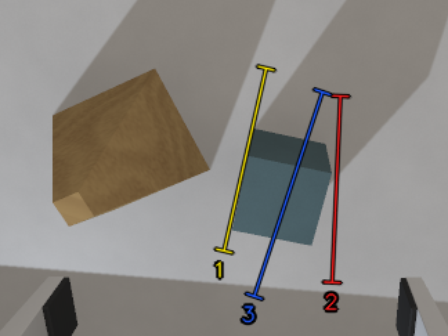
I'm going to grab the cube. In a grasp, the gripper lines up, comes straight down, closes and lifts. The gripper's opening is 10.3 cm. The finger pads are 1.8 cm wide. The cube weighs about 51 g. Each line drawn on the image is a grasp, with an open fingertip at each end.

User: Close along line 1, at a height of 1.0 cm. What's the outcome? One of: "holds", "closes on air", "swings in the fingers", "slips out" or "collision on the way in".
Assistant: holds
